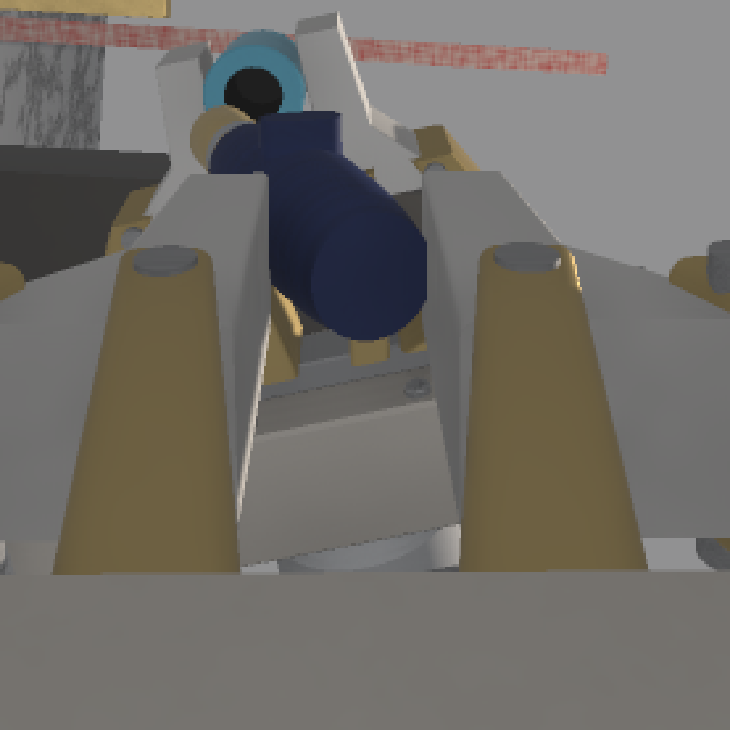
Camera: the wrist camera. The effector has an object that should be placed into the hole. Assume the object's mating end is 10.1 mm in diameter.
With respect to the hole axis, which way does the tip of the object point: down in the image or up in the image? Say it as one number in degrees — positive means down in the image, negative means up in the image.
1
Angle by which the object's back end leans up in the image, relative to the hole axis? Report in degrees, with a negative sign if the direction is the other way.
1
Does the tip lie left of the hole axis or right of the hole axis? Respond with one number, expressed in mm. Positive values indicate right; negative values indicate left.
-3
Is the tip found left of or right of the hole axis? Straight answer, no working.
Left
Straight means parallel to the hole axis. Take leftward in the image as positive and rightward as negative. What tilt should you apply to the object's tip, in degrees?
-19°
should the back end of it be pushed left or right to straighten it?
left
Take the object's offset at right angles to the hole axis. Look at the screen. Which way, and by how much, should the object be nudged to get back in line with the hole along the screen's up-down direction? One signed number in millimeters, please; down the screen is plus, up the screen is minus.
-2 mm
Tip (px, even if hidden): (221, 137)
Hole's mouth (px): (253, 95)
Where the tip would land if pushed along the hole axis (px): (238, 105)
